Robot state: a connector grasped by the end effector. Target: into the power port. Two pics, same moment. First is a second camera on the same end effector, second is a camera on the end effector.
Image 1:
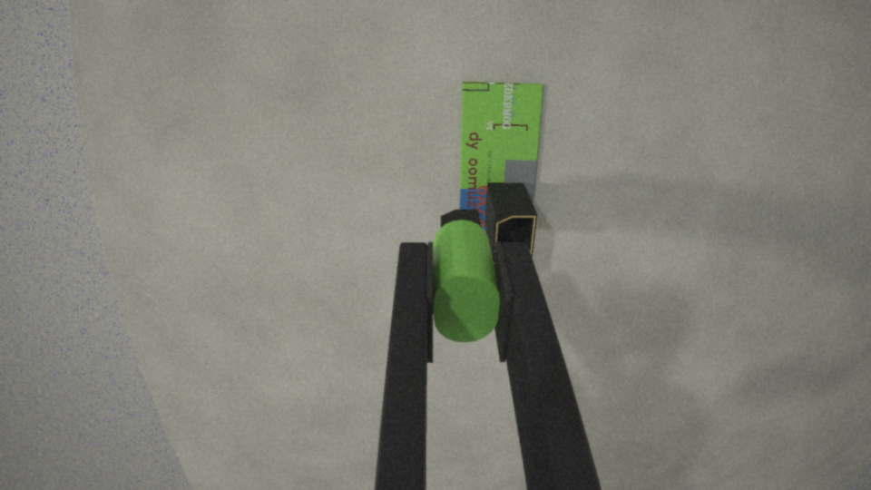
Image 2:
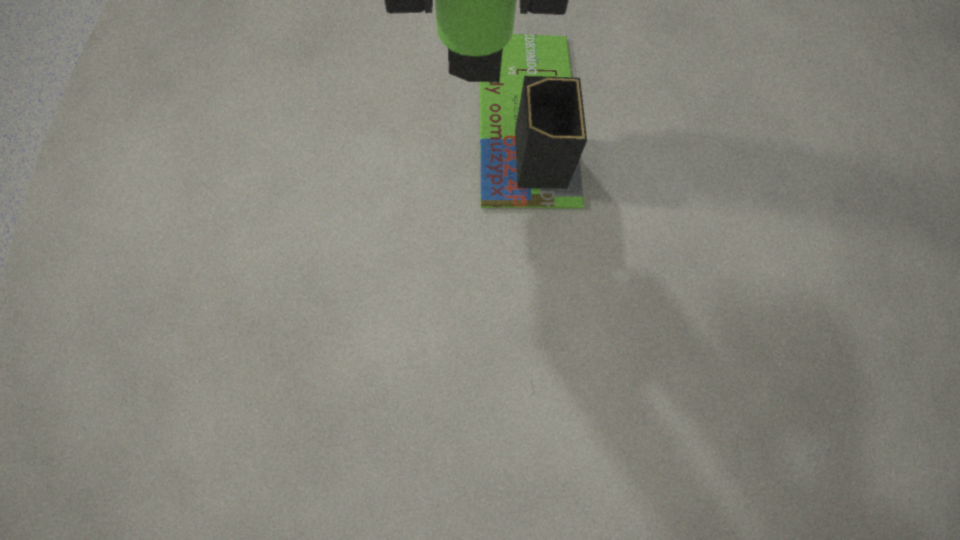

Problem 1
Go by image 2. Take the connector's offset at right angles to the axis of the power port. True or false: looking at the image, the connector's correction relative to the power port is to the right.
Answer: True
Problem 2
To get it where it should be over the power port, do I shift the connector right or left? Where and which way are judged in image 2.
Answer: right
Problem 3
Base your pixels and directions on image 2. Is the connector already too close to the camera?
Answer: No
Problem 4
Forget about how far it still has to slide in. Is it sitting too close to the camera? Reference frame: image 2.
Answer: No
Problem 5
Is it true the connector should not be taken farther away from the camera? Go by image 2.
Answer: Yes
